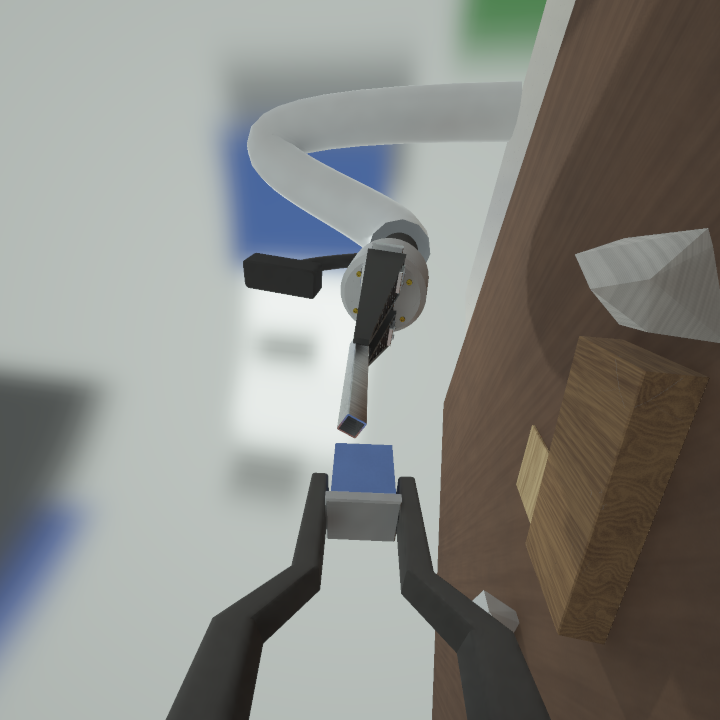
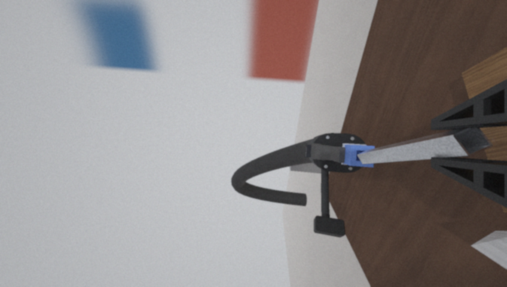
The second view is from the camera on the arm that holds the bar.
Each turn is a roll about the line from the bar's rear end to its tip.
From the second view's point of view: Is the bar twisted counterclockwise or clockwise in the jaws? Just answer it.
Counterclockwise
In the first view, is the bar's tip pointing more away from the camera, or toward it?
Toward
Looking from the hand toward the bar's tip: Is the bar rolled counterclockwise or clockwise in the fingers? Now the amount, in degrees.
Counterclockwise, 27 deg
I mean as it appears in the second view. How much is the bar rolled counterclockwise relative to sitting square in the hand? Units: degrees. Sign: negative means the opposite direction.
27
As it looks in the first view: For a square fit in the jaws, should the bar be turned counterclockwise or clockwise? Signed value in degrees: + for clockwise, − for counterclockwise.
-27
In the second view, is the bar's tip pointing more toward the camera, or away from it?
Away
